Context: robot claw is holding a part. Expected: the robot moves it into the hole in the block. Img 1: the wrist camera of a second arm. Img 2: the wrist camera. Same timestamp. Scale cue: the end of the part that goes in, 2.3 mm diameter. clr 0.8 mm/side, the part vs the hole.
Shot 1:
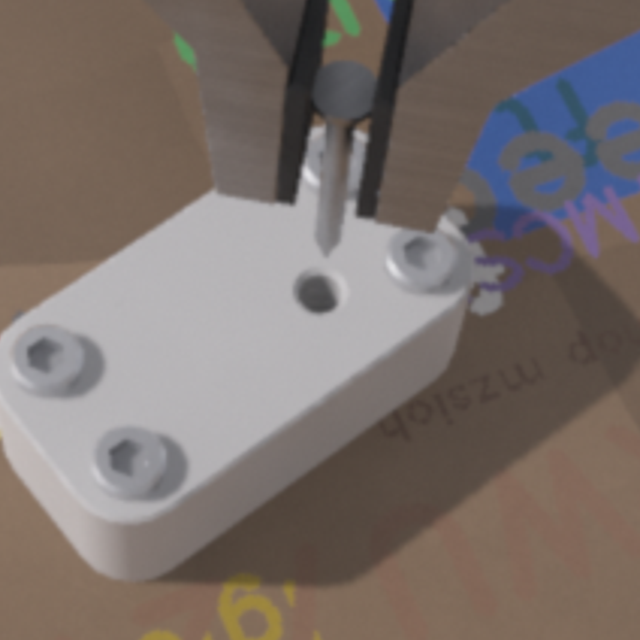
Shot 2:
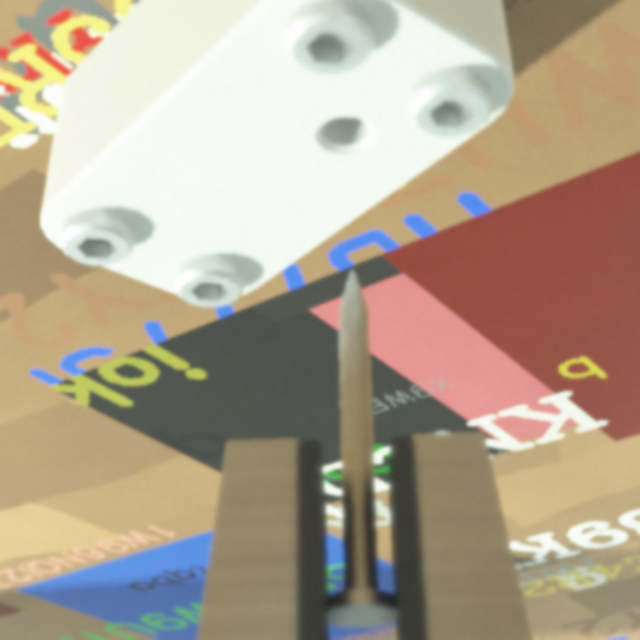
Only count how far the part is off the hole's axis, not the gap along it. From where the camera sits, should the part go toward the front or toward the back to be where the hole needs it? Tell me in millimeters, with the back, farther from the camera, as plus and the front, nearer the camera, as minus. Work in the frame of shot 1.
+3 mm
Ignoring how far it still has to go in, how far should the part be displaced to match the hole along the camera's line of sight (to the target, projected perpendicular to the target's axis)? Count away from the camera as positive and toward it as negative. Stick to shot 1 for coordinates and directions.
+3 mm
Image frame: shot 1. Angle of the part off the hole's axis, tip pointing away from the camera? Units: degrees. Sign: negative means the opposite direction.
0.9
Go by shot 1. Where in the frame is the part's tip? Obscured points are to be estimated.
(325, 255)
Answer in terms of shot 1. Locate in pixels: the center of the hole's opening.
(320, 291)
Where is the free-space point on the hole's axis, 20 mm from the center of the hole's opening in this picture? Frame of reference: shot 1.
(336, 179)
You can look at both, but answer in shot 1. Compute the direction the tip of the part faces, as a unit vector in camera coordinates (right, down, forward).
[0.00, 0.39, 0.92]
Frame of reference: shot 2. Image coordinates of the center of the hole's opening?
(345, 135)
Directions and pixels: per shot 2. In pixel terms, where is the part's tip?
(352, 271)
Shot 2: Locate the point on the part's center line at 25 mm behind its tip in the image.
(361, 597)
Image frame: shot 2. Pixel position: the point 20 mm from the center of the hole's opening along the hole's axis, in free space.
(353, 348)
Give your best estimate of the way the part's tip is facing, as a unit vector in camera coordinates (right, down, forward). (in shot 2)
[-0.01, -0.78, 0.62]
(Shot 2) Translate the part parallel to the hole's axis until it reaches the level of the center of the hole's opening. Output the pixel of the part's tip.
(347, 155)
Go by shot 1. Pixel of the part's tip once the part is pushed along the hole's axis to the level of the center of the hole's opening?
(317, 317)
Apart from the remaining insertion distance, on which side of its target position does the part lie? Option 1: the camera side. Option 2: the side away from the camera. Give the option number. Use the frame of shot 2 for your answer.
2
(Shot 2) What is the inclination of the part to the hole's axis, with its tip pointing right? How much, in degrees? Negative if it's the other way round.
0.6
